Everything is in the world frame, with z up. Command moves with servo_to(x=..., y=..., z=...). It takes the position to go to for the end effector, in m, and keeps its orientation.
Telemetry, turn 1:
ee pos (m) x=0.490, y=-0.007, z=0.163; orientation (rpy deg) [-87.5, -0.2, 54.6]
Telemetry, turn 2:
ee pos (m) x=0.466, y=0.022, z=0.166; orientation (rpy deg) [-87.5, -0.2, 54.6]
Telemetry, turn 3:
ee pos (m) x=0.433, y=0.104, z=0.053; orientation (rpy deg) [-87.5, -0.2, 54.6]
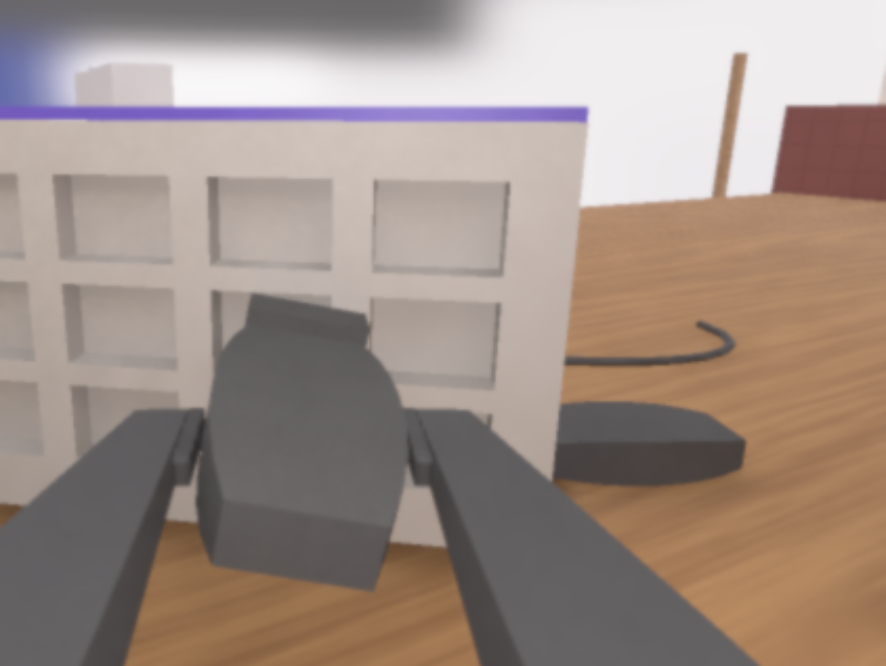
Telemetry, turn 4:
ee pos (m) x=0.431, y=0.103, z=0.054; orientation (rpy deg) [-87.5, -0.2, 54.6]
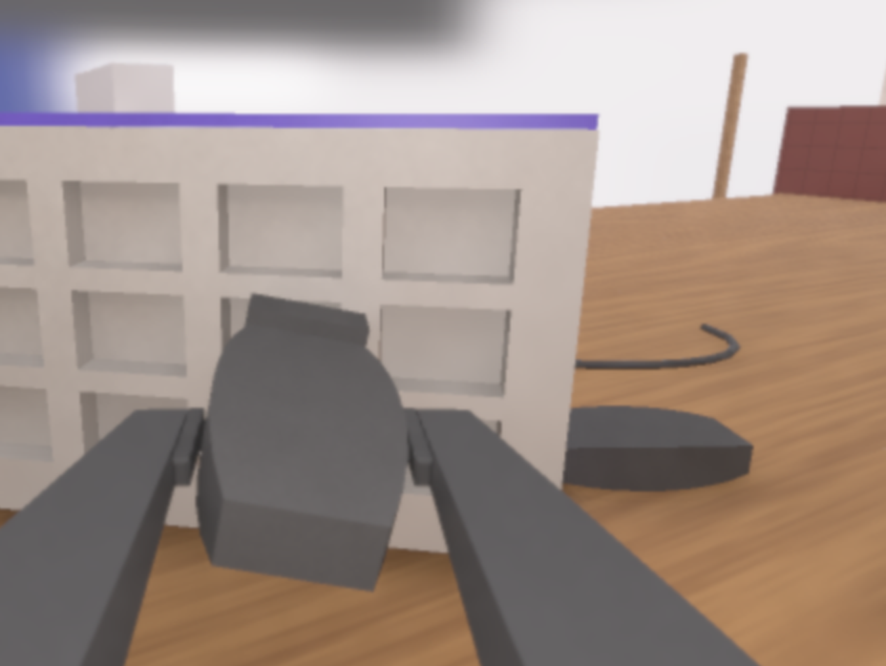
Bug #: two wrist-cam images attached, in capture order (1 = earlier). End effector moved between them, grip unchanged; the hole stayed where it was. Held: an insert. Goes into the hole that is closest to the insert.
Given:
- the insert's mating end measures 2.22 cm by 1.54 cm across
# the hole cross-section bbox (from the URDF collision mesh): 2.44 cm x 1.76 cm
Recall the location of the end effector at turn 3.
x=0.433, y=0.104, z=0.053
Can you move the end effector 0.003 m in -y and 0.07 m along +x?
servo_to(x=0.501, y=0.100, z=0.054)
